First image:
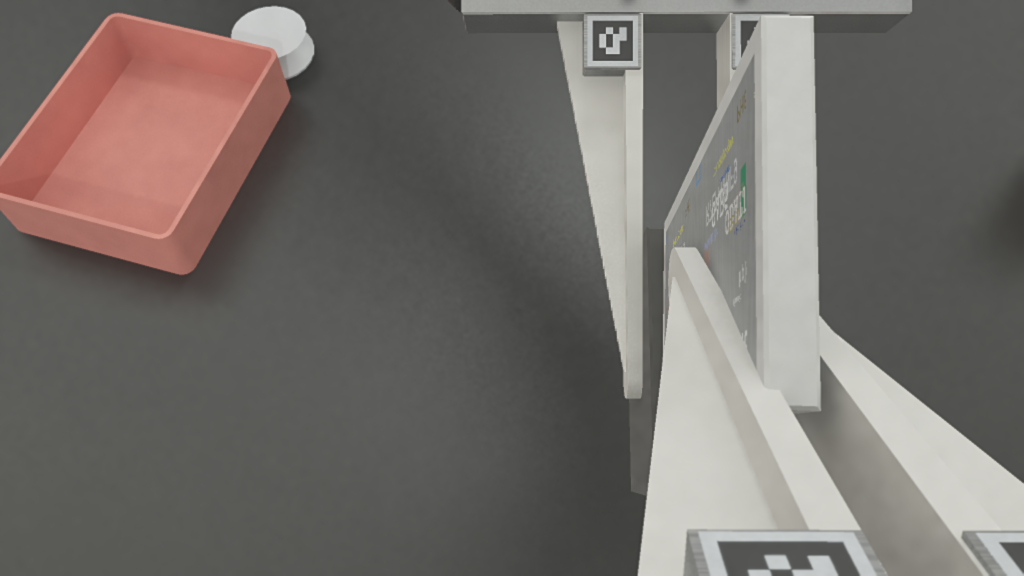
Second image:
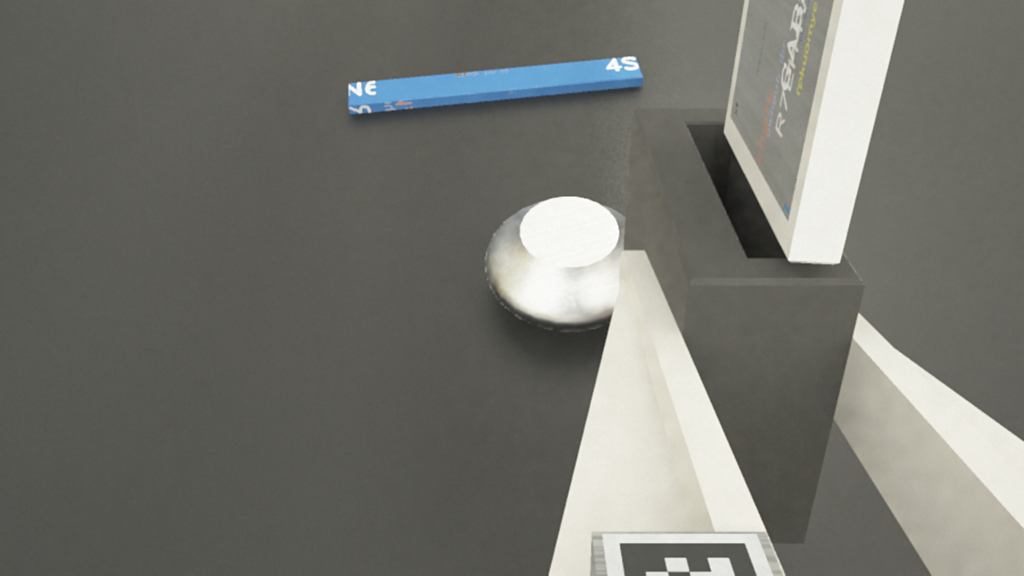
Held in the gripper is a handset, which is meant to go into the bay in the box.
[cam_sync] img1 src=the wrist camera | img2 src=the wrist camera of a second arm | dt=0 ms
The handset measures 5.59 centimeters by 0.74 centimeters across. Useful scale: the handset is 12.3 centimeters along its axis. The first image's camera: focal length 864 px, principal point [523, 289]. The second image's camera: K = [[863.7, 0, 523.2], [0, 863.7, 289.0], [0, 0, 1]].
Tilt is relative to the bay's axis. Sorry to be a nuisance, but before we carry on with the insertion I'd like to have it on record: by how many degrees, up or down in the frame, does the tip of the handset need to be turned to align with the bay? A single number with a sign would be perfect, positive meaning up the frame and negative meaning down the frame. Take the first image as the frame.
-1.6°

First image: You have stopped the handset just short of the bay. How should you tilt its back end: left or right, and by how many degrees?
Right, 2.2°

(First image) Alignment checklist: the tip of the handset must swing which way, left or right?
left

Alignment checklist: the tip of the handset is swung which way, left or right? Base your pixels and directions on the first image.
right

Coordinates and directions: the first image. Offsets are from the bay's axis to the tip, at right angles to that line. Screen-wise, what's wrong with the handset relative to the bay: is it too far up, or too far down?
It's too far up on the screen.

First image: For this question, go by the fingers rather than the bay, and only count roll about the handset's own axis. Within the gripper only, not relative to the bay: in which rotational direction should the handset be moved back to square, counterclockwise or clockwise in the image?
Counterclockwise

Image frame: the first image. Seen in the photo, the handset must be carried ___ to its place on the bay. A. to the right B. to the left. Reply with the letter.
A

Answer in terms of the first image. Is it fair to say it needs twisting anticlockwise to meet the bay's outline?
Yes

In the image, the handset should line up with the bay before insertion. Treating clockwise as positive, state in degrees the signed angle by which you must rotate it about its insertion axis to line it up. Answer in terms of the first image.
-2.0°
